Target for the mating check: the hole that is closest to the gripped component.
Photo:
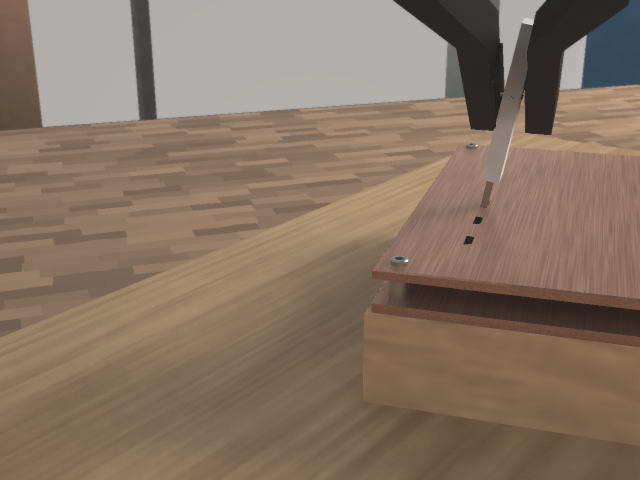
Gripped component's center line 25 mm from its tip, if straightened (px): [490, 121]
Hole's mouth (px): [485, 202]
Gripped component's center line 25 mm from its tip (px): [505, 124]
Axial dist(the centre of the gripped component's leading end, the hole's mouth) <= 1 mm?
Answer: Yes
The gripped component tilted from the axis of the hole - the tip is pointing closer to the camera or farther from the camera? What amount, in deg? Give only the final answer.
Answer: 5° farther
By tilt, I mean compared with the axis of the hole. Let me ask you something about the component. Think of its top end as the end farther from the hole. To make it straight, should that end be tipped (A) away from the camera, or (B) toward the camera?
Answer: A
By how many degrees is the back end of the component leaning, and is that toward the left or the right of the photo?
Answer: 10°, toward the right.
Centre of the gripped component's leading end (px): [484, 204]
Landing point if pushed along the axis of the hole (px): [484, 205]
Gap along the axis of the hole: 0 mm
